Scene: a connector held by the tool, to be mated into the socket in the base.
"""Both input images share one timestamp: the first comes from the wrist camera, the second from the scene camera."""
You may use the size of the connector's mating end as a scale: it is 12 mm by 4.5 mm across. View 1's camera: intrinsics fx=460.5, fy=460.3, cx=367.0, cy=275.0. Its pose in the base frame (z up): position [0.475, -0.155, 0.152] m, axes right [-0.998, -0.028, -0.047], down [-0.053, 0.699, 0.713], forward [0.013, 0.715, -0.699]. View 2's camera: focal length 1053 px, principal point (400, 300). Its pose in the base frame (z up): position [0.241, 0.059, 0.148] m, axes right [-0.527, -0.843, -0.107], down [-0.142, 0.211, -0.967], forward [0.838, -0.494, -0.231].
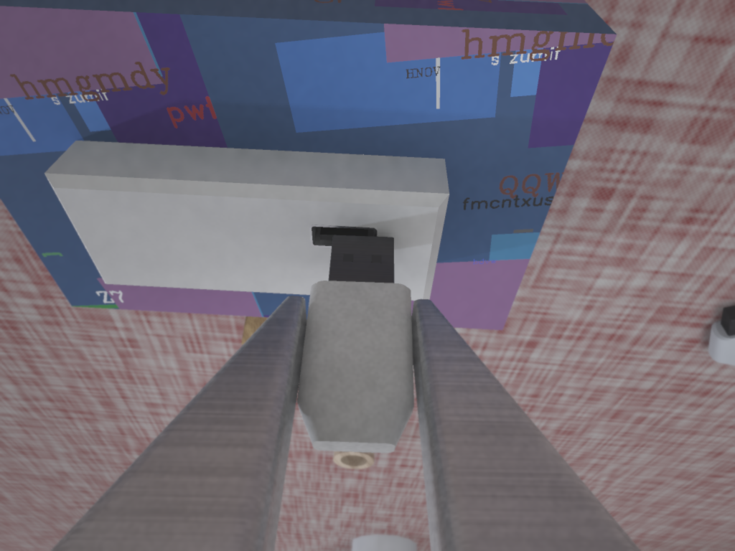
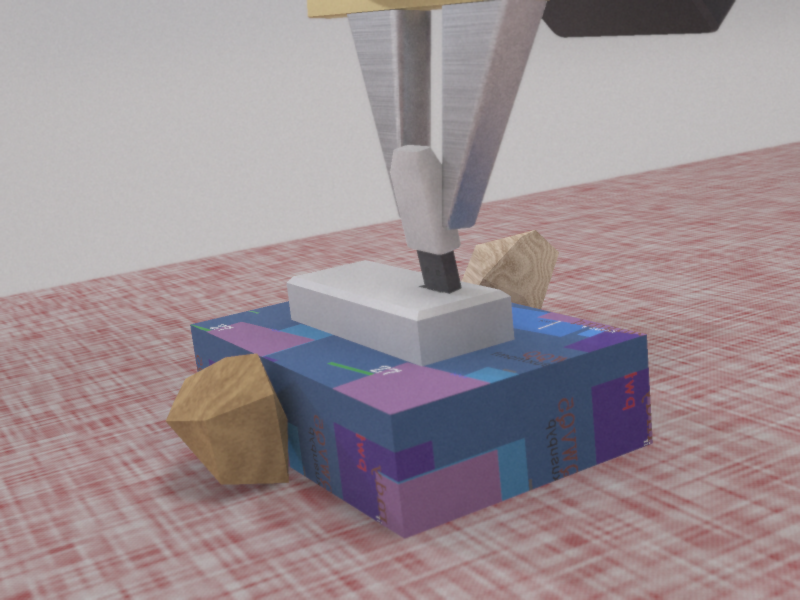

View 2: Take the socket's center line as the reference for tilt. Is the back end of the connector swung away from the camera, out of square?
No
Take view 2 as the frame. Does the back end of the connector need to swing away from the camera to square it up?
Yes
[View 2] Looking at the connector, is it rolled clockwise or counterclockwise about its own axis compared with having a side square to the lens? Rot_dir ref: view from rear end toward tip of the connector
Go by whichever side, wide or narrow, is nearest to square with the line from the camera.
Counterclockwise
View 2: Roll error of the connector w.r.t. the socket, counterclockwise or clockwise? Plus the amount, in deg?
0.0°
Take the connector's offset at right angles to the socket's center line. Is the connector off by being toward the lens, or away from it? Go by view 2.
Toward the lens, 3.7 mm.
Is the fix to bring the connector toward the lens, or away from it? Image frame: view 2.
Away from the lens, 3.7 mm.
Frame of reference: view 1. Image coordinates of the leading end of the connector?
(363, 242)
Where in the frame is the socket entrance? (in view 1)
(343, 237)
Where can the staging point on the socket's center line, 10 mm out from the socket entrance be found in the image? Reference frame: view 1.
(338, 273)
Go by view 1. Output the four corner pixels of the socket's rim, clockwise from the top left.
(311, 226), (375, 229), (374, 248), (312, 245)
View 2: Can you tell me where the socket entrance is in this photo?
(437, 287)
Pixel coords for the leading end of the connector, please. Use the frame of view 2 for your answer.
(443, 288)
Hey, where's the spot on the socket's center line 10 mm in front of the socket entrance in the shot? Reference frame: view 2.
(433, 252)
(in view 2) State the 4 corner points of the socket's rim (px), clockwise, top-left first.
(417, 286), (432, 283), (457, 288), (442, 292)
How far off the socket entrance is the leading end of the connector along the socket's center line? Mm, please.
0.6 mm
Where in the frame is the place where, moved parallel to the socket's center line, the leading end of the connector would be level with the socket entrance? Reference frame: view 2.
(443, 290)
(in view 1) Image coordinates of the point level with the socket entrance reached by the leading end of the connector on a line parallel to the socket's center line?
(363, 240)
